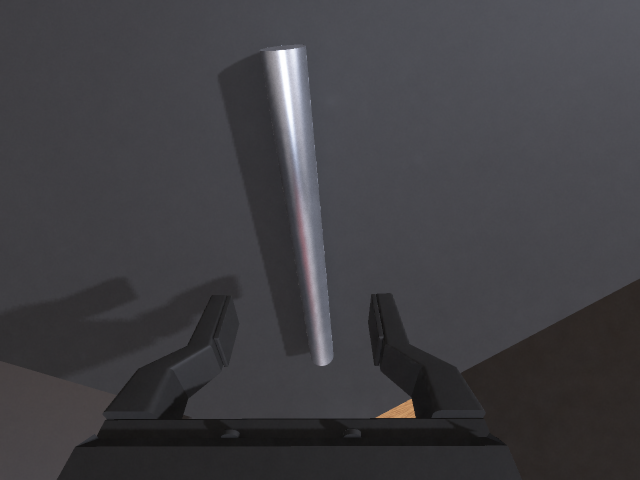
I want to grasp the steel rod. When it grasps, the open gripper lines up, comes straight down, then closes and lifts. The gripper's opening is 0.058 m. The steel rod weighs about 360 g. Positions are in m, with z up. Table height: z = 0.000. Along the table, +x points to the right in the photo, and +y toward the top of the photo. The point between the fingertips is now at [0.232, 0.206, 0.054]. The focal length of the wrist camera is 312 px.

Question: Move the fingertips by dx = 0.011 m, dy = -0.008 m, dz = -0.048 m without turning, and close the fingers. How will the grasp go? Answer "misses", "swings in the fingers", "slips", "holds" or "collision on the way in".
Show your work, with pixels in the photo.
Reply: Open fingertips: [275, 253] and [377, 252]
Their height above the table: 0.007 m
Way in: clear.
The fingers overlap it by 0.011 m from their tips.
Width at the pads: 0.016 m
Once gripped, the pads press on it head-on.
Weight: about 360 g
Center of mass: [309, 253], 0.002 m horizontally from the middle of where it's gripped
The pads can hold that.
Answer: holds

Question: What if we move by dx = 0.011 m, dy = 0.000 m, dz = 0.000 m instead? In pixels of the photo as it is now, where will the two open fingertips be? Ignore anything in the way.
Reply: [260, 309] and [394, 308]

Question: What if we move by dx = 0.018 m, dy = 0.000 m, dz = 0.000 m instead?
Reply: [278, 309] and [412, 308]
